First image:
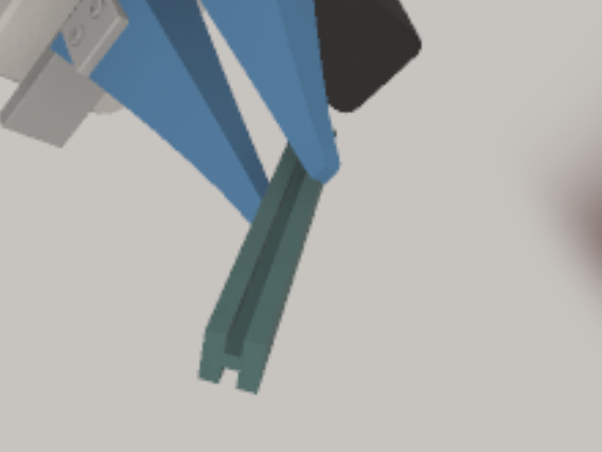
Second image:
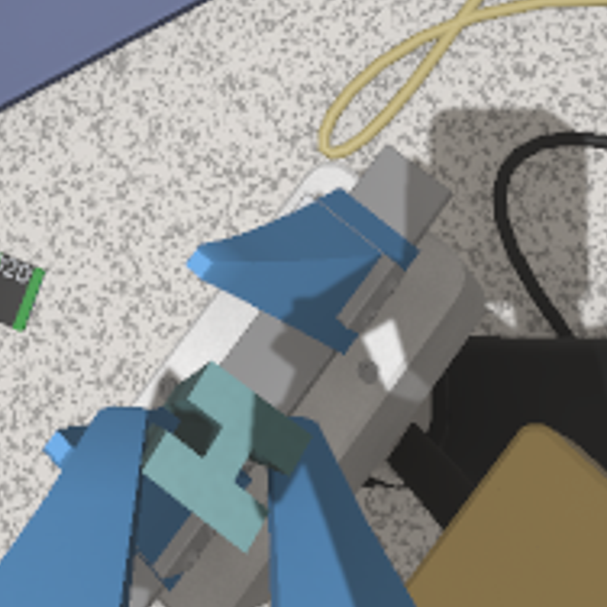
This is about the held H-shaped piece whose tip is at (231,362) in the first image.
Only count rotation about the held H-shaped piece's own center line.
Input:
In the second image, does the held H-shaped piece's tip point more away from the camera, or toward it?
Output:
Away

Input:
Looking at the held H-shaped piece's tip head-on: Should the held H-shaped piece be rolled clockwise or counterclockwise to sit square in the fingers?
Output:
Clockwise

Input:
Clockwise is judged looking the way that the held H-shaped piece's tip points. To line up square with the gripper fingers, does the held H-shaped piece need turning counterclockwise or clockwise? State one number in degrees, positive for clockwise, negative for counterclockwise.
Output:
-31

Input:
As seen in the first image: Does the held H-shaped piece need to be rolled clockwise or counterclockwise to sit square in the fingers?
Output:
Clockwise
